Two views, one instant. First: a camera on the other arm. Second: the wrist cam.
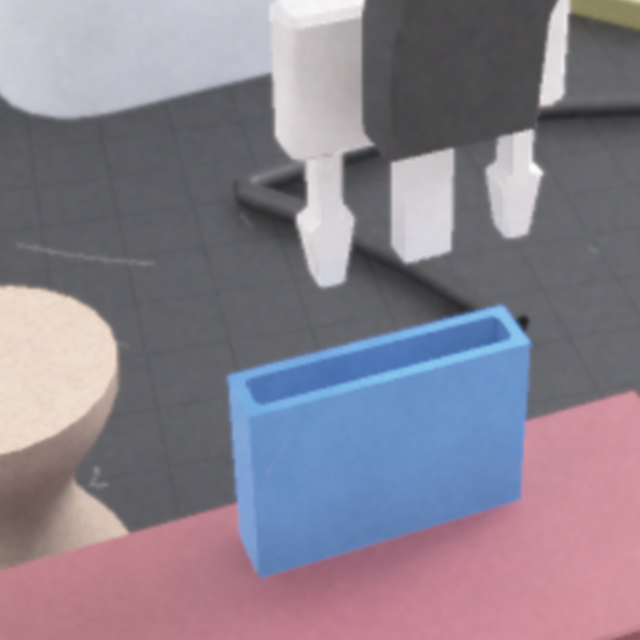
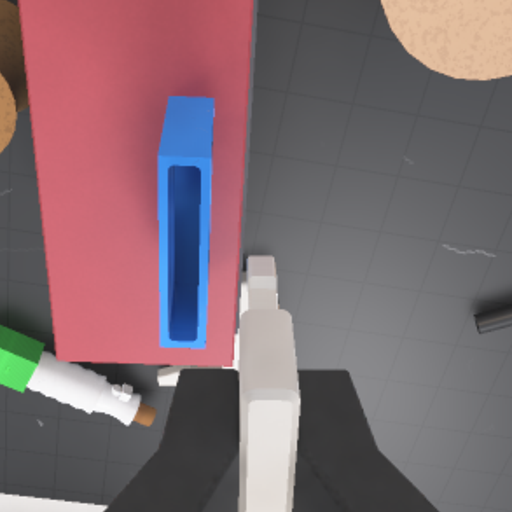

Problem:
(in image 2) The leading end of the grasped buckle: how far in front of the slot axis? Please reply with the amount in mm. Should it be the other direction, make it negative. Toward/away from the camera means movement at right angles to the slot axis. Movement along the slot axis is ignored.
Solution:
-11
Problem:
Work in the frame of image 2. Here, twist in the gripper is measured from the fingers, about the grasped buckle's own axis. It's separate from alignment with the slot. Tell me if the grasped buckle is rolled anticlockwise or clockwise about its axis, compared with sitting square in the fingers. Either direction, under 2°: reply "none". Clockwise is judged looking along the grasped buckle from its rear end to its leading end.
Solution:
none
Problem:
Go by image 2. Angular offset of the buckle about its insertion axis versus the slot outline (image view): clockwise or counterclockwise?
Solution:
counterclockwise
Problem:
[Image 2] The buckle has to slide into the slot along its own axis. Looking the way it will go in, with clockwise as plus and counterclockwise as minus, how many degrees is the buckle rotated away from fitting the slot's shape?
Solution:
-2°
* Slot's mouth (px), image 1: (381, 358)
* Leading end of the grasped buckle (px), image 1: (421, 250)
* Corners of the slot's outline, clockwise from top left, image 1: (243, 379), (497, 314), (514, 338), (256, 406)
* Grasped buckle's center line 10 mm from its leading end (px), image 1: (421, 189)
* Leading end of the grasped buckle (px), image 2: (258, 330)
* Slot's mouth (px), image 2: (183, 260)
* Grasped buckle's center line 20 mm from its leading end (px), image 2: (261, 404)
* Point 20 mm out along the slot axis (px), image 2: (177, 326)
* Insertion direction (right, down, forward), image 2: [-0.01, -0.59, 0.81]
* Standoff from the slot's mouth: 5 mm
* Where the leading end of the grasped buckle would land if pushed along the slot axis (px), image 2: (257, 315)
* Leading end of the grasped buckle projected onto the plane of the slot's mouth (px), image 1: (420, 280)
